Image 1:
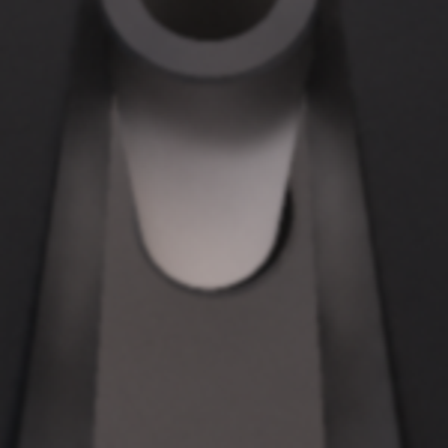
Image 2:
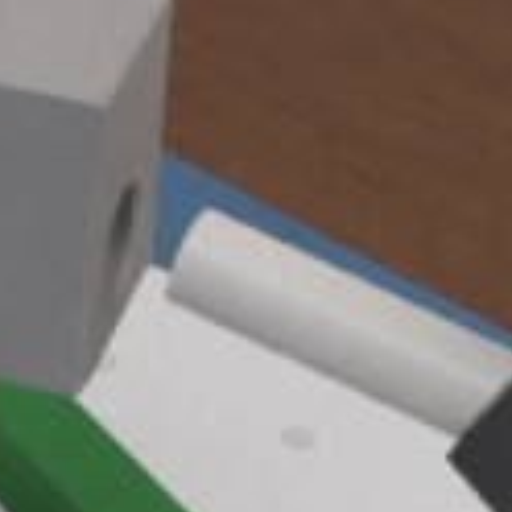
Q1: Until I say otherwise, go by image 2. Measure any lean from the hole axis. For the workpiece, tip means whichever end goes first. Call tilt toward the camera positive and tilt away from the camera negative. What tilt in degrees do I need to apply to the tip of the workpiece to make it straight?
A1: +1.6°

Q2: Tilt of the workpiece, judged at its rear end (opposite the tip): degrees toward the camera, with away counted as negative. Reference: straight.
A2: 1.6°

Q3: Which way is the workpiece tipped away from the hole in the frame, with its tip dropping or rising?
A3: rising

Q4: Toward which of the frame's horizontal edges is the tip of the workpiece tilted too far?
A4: Toward the top edge

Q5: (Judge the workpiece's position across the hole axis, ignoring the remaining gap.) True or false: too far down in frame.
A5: False

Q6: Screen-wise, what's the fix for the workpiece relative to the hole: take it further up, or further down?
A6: Take it further down on the screen.

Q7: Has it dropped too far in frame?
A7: No

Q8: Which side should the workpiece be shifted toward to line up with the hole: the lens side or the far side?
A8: the far side

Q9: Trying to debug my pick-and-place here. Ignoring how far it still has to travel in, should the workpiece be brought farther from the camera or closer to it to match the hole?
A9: Farther

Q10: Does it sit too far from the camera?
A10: No.
